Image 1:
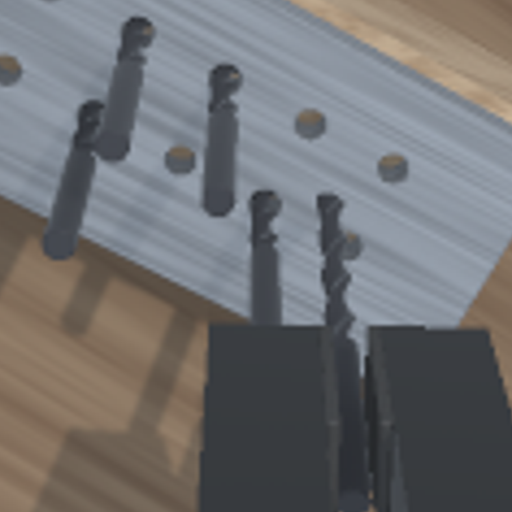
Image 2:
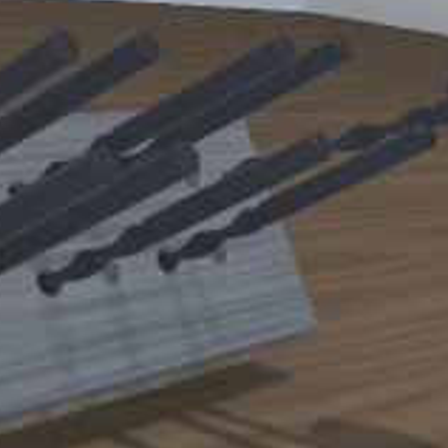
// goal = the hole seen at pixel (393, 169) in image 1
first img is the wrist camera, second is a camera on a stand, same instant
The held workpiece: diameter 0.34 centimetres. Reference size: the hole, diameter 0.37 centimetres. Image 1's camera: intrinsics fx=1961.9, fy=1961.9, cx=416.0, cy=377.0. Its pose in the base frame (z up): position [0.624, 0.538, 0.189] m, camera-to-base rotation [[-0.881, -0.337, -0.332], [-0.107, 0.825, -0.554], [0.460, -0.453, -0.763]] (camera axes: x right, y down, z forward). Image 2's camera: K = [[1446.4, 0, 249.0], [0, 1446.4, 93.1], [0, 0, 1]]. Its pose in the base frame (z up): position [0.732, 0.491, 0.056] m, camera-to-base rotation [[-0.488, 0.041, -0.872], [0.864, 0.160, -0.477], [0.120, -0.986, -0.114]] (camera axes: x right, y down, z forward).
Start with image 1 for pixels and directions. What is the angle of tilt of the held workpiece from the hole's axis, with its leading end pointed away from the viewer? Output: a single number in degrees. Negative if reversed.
-8.9

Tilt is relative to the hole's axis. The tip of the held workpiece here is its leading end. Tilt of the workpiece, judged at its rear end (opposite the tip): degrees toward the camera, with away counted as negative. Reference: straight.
-8.9°

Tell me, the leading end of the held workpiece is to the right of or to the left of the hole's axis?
left

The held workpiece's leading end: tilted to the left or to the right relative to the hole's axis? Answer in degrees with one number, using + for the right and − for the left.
1.2

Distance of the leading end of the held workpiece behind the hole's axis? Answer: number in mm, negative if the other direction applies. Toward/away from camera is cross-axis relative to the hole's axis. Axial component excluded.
-1

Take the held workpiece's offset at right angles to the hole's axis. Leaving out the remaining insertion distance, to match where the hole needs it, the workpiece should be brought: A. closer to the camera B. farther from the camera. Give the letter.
B

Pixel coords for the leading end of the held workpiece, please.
(331, 199)

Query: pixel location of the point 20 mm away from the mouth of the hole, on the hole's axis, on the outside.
(404, 225)

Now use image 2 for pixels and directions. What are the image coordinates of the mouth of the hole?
(192, 176)

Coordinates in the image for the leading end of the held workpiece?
(227, 177)

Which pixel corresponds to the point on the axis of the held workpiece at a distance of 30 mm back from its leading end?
(424, 118)

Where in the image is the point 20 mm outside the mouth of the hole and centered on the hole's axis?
(298, 121)

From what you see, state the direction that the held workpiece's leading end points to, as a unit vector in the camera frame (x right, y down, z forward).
[-0.82, 0.27, 0.51]

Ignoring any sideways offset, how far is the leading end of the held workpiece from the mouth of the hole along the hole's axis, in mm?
11 mm

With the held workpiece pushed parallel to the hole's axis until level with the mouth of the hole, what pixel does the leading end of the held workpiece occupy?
(171, 205)

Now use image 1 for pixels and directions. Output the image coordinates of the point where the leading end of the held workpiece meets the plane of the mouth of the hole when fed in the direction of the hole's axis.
(328, 170)

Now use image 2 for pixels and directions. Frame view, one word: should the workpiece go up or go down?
up

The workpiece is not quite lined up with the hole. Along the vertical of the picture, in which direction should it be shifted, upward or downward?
Upward
